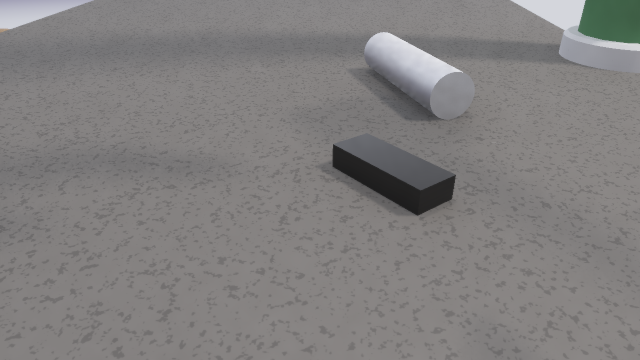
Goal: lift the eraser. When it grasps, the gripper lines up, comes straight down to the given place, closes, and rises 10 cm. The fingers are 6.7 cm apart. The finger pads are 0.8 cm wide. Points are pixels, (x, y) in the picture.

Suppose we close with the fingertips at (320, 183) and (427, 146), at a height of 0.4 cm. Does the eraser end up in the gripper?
Yes.
